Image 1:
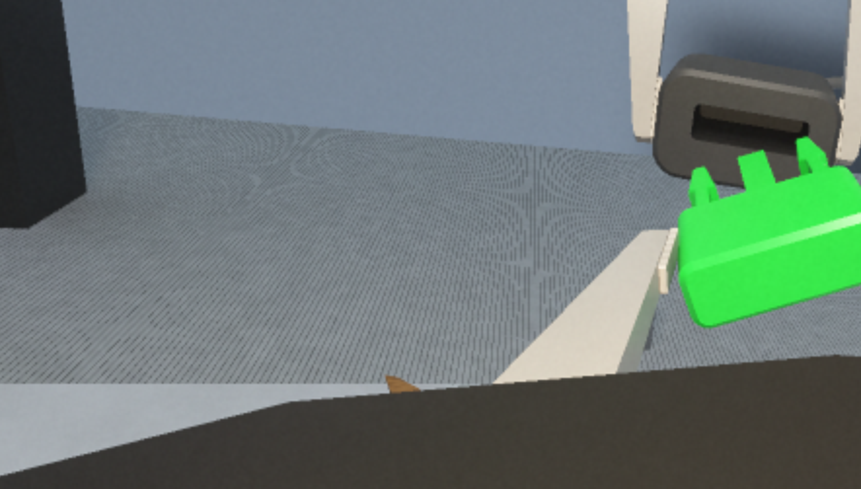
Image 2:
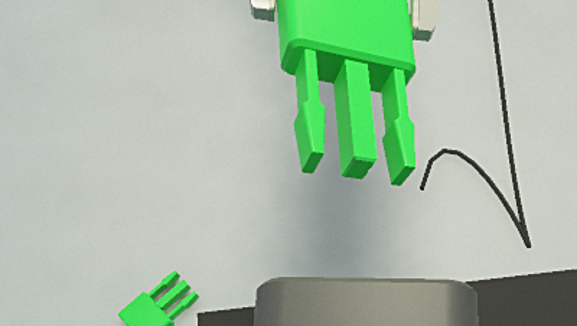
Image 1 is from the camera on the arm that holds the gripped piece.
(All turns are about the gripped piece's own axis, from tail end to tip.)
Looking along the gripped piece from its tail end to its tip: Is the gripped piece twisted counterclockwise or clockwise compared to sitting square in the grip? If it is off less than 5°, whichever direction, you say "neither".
counterclockwise

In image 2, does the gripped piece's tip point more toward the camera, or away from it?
toward
